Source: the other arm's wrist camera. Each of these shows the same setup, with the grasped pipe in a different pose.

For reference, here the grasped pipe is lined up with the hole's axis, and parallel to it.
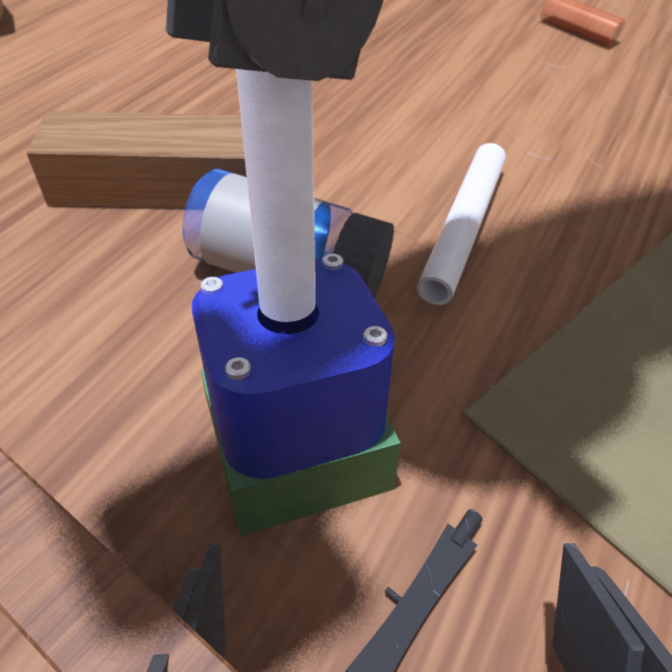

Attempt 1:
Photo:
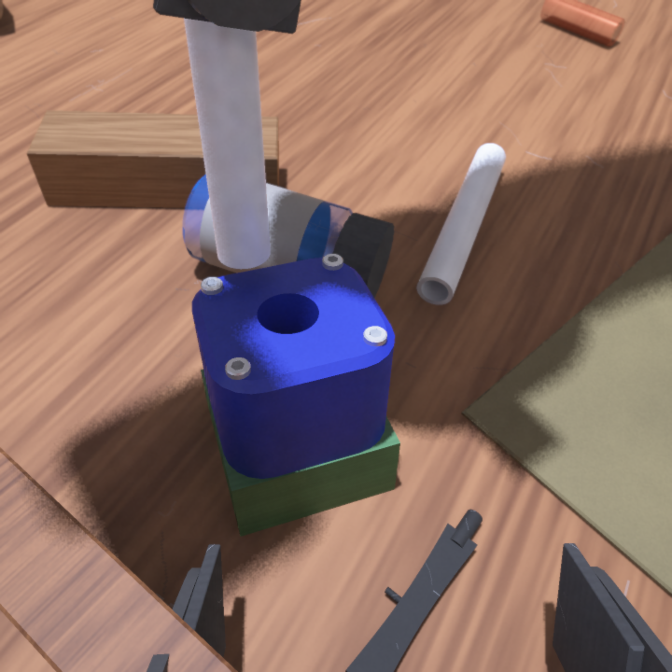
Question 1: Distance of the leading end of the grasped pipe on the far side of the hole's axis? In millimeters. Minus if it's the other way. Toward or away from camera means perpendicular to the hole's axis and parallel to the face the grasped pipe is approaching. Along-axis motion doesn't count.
15.3
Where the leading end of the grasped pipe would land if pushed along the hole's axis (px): (246, 272)

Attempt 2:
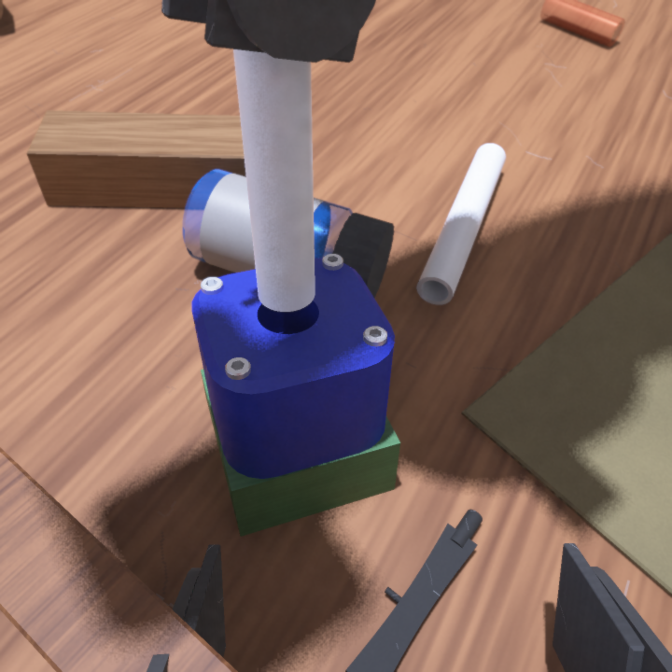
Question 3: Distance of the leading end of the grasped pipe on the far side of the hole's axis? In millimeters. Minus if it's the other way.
0.3
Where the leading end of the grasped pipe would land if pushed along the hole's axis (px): (287, 312)

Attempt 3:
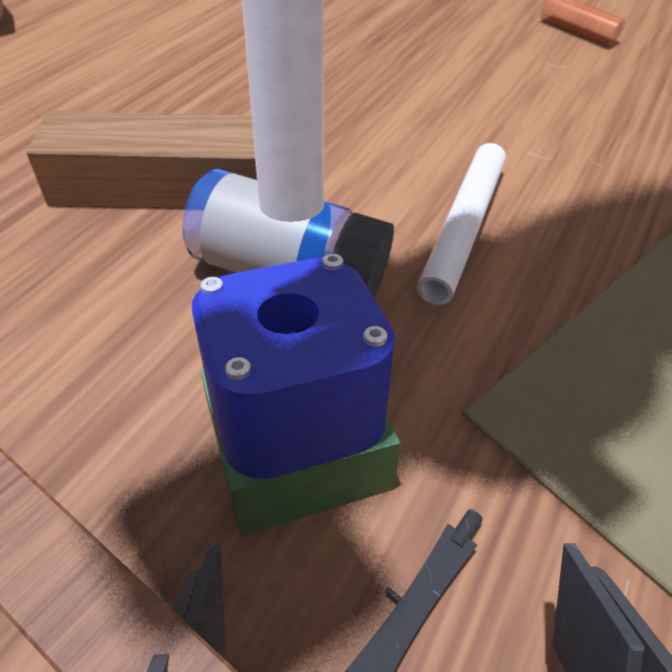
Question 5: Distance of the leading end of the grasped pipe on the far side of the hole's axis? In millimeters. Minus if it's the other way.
-0.3
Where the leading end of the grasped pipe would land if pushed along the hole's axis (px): (296, 313)

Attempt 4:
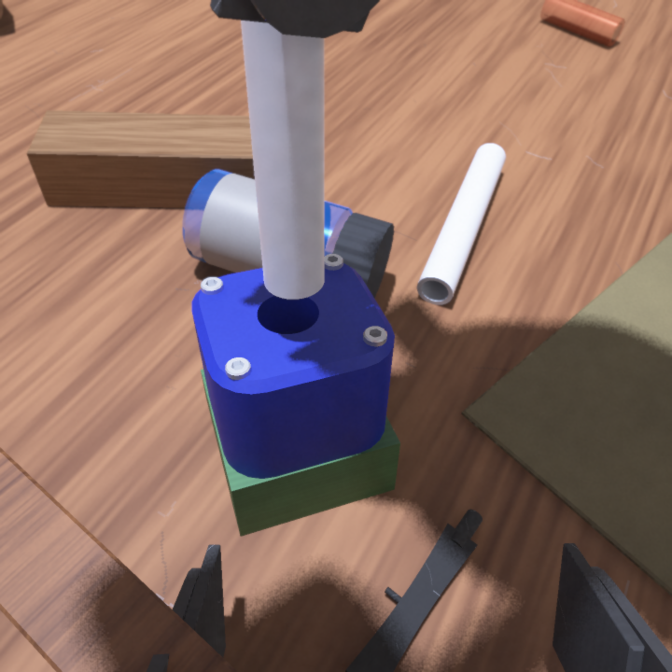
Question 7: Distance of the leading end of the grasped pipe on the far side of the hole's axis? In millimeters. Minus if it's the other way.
-3.9
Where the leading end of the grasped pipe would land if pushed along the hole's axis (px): (296, 324)

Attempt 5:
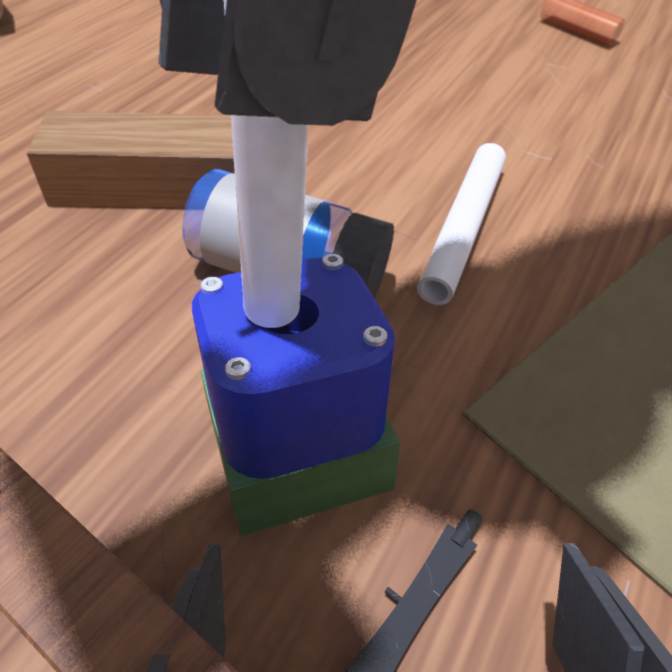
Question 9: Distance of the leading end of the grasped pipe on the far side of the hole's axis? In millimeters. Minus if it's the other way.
0.5
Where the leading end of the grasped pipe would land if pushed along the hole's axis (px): (272, 312)

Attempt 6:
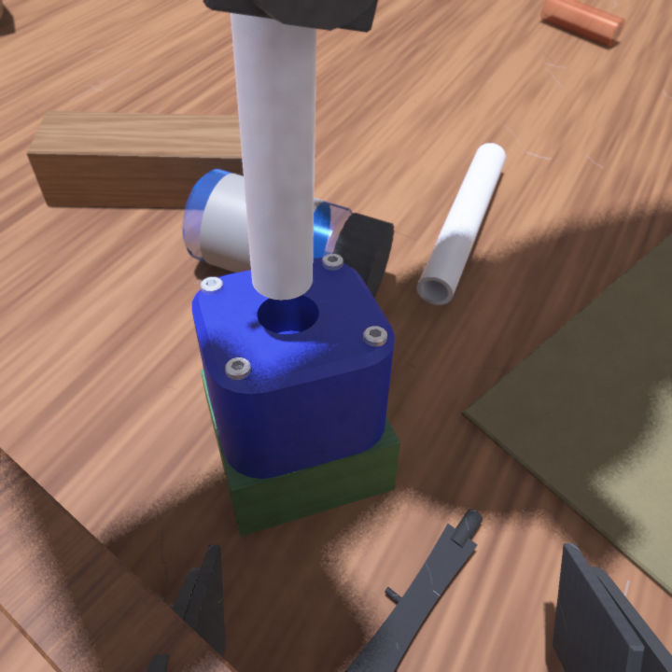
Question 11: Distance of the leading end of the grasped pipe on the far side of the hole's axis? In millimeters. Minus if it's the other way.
-3.6
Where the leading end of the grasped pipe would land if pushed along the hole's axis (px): (285, 324)

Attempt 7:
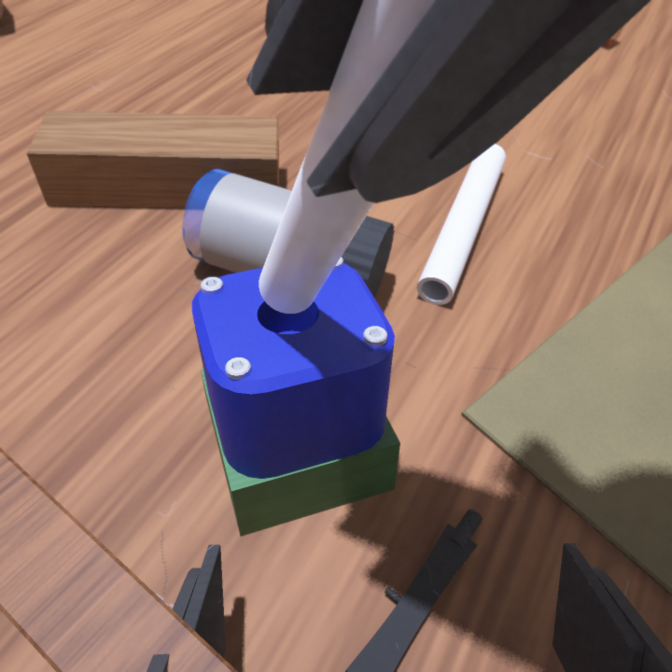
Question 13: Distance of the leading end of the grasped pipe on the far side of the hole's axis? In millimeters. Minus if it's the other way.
-2.2
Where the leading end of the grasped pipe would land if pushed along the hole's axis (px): (289, 319)
